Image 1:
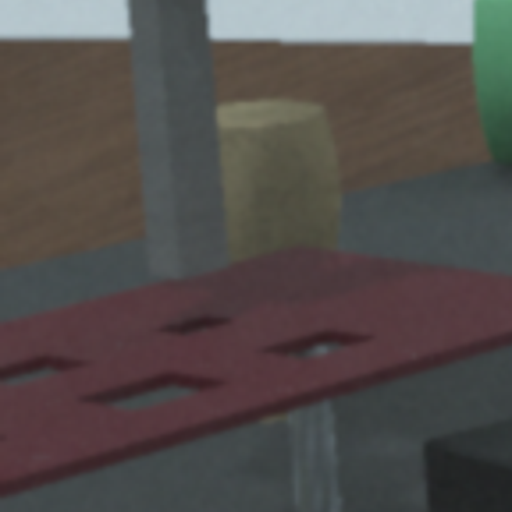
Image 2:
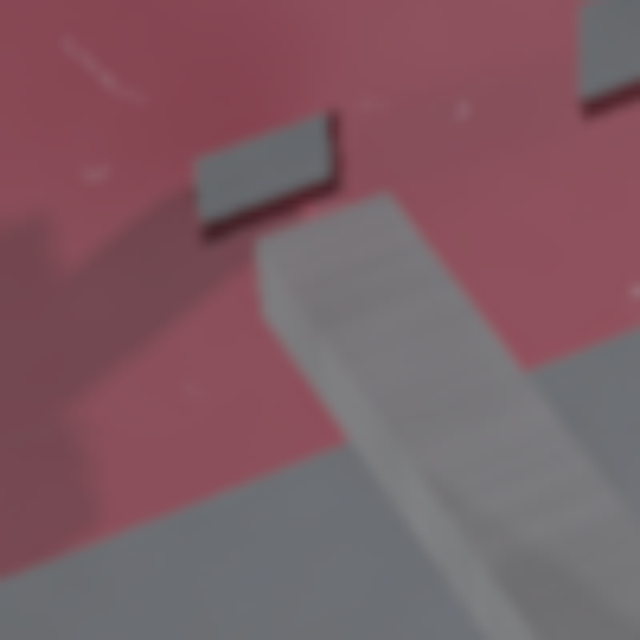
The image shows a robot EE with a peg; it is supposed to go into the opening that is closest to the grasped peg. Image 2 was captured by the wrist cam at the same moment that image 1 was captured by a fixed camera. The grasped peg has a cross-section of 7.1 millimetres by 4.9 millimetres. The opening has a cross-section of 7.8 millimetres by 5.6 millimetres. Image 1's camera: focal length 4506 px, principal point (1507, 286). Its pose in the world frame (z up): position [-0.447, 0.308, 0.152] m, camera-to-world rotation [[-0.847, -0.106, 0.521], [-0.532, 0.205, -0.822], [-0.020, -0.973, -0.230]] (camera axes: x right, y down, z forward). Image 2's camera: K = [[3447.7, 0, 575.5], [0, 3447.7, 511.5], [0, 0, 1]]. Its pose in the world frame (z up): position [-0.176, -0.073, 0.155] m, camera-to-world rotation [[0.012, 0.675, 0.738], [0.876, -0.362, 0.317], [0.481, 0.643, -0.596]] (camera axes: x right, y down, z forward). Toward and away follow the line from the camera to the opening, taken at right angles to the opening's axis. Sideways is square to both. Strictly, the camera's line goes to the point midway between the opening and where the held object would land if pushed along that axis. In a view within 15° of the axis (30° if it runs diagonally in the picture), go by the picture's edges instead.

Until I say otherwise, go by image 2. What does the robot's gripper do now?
It's lined up and straight, so guide it straight in.
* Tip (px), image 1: (190, 270)
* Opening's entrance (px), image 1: (194, 324)
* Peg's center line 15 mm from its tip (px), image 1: (178, 139)
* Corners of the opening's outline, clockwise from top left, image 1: (150, 329), (204, 314), (238, 320), (185, 334)
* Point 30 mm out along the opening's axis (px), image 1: (170, 61)
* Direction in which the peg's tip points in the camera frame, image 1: [0.01, 0.97, 0.23]
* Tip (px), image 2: (325, 253)
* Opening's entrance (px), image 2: (271, 178)
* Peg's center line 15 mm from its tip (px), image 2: (467, 449)
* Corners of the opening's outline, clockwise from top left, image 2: (194, 162), (338, 110), (345, 194), (204, 246)
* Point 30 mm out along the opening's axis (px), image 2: (561, 574)
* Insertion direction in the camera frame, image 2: [-0.48, -0.64, 0.60]
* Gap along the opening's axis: 6.2 mm
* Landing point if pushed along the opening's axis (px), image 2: (270, 178)
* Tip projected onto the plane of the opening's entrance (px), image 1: (194, 324)
